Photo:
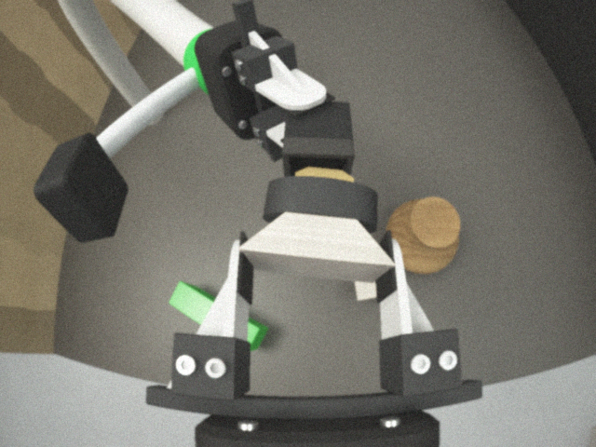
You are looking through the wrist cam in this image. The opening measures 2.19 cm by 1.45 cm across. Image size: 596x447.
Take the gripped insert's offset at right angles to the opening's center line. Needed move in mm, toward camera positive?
-7.0 mm
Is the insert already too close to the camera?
Yes
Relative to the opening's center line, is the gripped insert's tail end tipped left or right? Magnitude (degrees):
left, 5°
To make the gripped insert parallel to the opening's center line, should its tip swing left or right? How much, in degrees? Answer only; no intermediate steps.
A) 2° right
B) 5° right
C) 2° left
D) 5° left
D
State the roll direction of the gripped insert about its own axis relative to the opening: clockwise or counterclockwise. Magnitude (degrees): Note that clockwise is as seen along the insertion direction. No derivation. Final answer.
0°
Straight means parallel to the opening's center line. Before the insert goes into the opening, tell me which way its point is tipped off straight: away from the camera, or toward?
Toward
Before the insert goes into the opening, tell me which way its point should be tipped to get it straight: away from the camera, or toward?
Away
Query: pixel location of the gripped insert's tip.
x=324, y=173
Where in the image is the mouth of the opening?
x=317, y=169
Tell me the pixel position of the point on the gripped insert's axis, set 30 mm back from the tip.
x=316, y=256
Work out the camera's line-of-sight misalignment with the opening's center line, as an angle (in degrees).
54°
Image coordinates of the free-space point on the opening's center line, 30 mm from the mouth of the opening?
x=316, y=241
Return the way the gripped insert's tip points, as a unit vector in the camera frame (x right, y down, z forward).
[0.12, -0.93, 0.35]
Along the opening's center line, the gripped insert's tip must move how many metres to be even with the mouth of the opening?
0.0071 m
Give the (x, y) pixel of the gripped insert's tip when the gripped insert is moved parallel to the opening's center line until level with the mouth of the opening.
x=324, y=158
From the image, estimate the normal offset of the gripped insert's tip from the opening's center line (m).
0.0075 m
